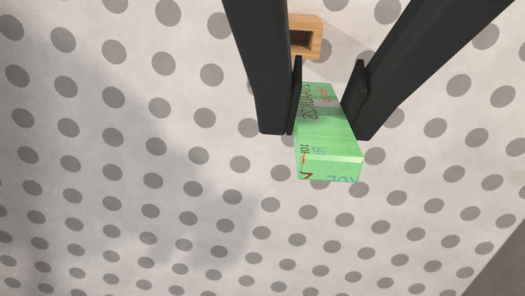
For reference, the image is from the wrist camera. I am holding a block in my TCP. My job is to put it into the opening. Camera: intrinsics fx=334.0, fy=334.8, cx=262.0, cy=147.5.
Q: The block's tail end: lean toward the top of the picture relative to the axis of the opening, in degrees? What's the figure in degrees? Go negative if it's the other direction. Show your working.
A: Leading end at (309, 90)
50 mm back along its center line: (327, 159)
If it were straight, that would be at (328, 159)
The difference has a component of 0.0 px toward the bottom of the picture
At about 3.42 px/mm, that's 0.0 / 3.42 = 0.0 mm
Its tail end leans asin(0.0 / 50) = 0° that way
=> 0

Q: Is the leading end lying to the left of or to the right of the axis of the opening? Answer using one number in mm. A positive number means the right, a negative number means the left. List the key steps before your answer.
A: Leading end at (309, 90), opening at (296, 40)
Gap along the axis ≈ 82.3 mm
Pushed straight in, it lands at (296, 42)
Its miss has a component of 0.2 px to the left
Scale that way ≈ 1.69 px/mm
Offset = 0.2 / 1.69 = 0.1 mm
=> -0.1

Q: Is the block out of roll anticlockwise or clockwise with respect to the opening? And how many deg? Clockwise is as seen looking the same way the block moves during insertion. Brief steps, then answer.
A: Across its leading end, its midline runs from (292, 89) to (326, 91)
Matched to the opening, that would run from (292, 89) to (326, 91)
So it's rolled about 0°
=> 0°

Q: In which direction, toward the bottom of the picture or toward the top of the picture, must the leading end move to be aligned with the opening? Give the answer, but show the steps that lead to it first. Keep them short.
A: Leading end at (309, 90), opening at (296, 40)
Gap along the axis ≈ 82.3 mm
Pushed straight in, it lands at (296, 42)
Its miss has a component of 2.7 px toward the bottom of the picture
Scale that way ≈ 1.73 px/mm
Offset = 2.7 / 1.73 = 1.6 mm
=> up
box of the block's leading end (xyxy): [291, 82, 327, 98]
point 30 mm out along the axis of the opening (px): (300, 52)
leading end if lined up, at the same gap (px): (310, 86)
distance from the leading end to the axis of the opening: 1.5 mm
